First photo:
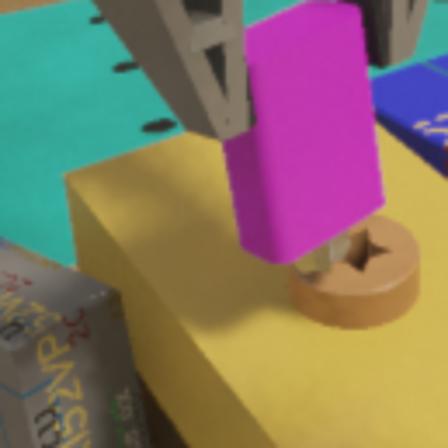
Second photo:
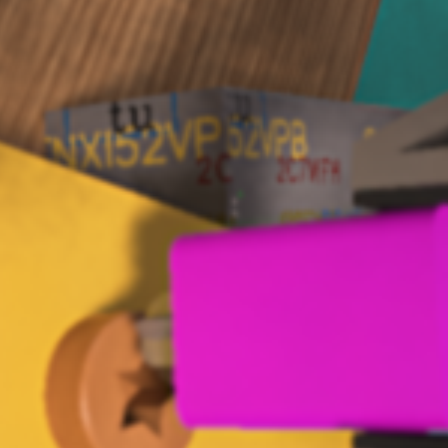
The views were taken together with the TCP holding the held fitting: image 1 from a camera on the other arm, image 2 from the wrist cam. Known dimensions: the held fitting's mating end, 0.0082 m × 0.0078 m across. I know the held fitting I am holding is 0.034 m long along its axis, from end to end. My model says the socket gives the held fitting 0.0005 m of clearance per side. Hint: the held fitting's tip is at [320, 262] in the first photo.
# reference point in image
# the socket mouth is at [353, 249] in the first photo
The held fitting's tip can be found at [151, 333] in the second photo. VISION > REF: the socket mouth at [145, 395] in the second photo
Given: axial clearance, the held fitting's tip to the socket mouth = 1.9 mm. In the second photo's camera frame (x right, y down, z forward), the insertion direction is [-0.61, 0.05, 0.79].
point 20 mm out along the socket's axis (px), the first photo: [350, 125]
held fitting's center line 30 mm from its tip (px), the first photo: [287, 57]
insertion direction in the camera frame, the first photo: [0.04, 0.87, 0.50]
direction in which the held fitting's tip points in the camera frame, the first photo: [0.14, 0.90, 0.41]
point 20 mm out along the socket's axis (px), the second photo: [295, 397]
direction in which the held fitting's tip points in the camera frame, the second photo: [-0.72, 0.06, 0.69]
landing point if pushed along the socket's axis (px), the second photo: [139, 334]
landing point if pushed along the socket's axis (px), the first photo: [320, 273]
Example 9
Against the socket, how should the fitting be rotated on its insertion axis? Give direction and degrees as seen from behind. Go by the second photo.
Clockwise 12°
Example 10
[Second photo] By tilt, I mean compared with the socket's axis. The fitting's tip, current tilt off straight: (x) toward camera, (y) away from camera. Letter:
x
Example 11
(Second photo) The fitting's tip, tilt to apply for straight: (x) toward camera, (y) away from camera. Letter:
y
